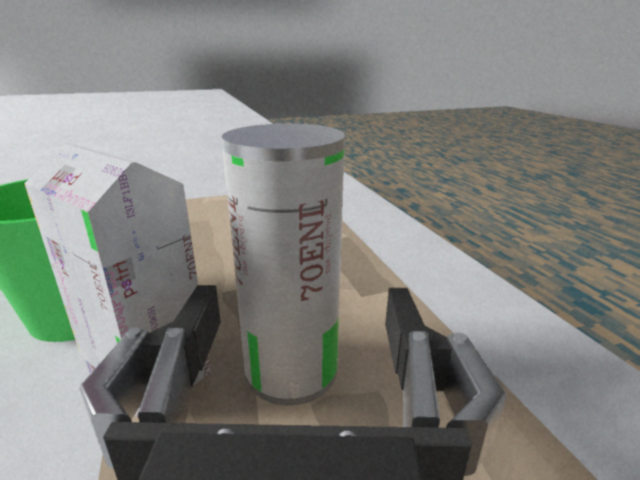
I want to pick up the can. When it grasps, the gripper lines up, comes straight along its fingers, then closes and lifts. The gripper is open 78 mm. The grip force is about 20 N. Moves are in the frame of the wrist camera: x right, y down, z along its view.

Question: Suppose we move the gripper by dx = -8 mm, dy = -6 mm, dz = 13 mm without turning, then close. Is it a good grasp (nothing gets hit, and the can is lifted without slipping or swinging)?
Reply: Yes

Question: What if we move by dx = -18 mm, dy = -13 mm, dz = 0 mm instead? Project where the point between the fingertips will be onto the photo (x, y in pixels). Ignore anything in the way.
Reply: (264, 277)

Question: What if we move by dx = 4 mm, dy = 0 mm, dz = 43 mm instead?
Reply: (311, 292)

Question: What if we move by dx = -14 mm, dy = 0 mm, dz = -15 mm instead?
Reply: (267, 310)

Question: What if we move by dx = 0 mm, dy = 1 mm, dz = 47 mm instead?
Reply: (306, 293)

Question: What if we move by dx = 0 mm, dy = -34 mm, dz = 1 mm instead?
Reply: (302, 231)

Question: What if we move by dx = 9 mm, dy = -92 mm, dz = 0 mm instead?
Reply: (321, 107)

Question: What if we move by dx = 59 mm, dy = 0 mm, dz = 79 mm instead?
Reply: (396, 285)
